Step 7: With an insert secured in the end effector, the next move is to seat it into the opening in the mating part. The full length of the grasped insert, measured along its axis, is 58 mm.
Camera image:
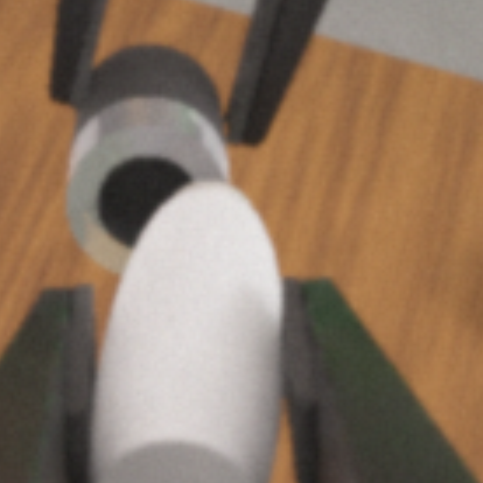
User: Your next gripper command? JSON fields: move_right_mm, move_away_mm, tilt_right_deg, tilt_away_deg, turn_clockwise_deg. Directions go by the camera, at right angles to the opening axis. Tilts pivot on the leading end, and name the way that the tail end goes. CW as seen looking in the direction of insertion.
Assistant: {"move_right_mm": -5.3, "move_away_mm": -1.3, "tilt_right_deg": 3, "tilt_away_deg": 4, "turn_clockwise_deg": 0}
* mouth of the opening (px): (148, 204)
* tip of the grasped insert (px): (209, 224)
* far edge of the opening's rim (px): (149, 252)
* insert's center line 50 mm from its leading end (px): (181, 461)
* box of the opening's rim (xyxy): [96, 155, 199, 251]
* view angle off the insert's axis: 18 degrees
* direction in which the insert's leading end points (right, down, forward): [0.06, -0.40, 0.91]
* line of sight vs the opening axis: 21 degrees
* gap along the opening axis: 1.9 mm
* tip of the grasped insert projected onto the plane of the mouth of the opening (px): (208, 216)
